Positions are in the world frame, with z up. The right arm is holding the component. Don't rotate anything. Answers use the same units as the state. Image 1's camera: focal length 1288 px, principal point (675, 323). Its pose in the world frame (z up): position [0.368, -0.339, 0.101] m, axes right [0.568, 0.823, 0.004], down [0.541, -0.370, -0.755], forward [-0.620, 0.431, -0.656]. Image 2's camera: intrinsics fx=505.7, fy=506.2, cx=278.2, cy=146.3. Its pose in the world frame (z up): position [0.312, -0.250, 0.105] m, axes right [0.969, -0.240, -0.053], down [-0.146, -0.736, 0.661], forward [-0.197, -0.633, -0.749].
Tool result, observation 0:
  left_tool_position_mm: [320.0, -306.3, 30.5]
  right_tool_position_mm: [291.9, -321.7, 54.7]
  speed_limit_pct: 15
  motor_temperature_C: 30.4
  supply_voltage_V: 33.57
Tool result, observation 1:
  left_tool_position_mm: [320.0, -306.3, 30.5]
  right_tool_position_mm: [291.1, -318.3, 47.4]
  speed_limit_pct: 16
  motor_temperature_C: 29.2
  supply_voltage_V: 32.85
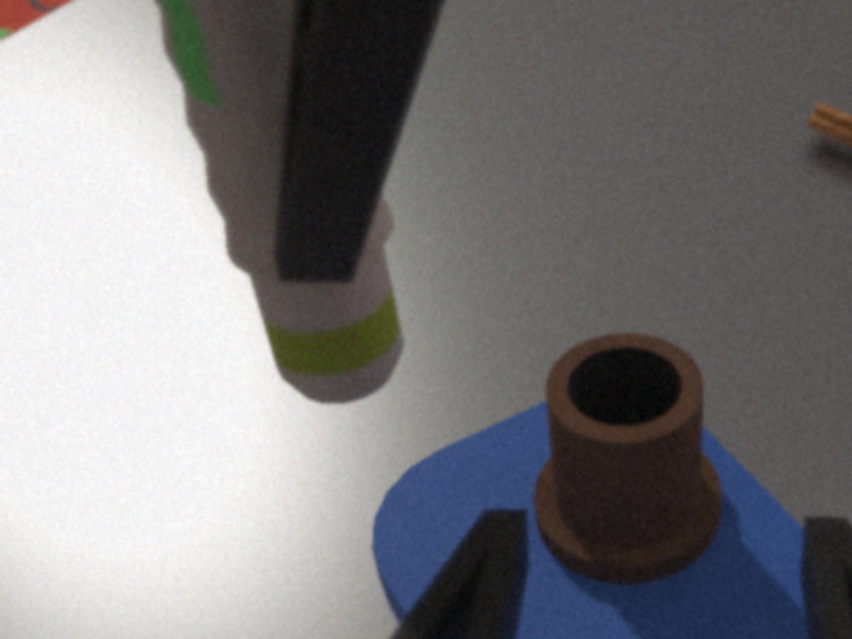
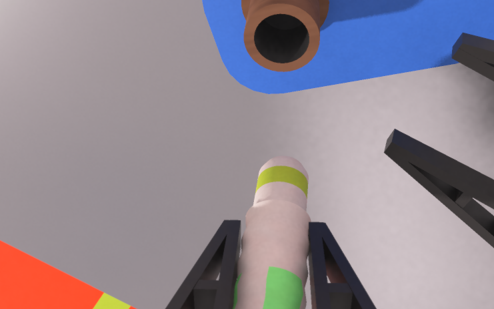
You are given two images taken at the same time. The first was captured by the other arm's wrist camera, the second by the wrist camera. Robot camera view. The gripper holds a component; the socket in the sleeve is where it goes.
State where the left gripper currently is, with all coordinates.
[320.0, -306.3, 30.5]

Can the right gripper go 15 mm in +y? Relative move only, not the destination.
[0.0, 15.0, 0.0]

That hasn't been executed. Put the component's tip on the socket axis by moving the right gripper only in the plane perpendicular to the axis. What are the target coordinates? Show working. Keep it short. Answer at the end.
Now at [291.1, -318.3, 47.4]
Move by [4.5, 23.1, 0.0]
x: 291.1 + 4.5 = 295.6
y: -318.3 + 23.1 = -295.2
z: 47.4 + 0.0 = 47.4
So: [295.6, -295.2, 47.4]
